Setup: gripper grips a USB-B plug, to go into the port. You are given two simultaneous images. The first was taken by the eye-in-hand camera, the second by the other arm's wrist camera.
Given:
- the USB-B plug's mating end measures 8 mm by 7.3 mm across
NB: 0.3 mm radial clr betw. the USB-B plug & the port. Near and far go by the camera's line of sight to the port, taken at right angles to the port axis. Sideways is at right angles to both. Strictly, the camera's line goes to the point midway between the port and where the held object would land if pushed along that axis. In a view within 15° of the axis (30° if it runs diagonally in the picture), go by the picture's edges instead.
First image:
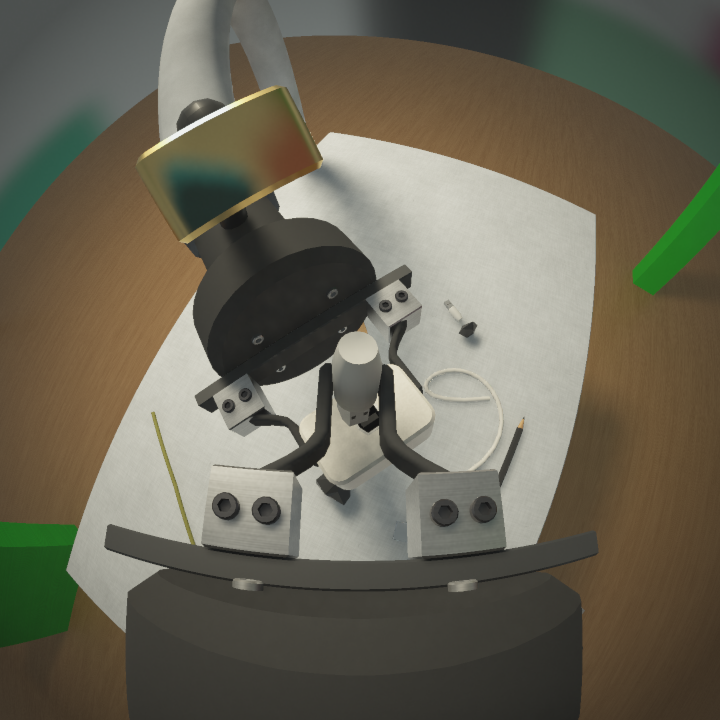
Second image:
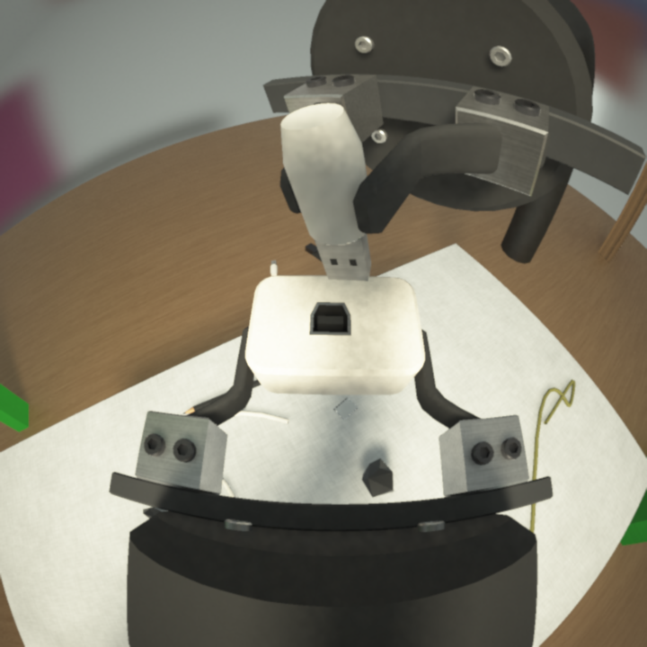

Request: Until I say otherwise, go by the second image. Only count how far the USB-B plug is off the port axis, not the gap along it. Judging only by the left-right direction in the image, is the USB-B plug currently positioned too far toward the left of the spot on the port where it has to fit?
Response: No

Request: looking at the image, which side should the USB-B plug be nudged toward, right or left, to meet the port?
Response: left

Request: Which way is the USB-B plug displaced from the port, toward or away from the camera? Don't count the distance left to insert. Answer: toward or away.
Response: away

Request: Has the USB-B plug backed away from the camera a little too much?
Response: Yes

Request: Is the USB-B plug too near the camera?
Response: No

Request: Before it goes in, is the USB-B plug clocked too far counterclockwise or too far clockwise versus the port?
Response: clockwise

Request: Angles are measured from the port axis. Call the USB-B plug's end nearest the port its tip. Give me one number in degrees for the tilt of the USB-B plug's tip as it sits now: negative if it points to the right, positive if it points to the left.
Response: -12°

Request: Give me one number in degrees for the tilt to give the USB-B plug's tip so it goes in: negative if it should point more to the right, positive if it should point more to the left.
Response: +12°

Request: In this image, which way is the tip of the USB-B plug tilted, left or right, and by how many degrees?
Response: Right, 12 degrees
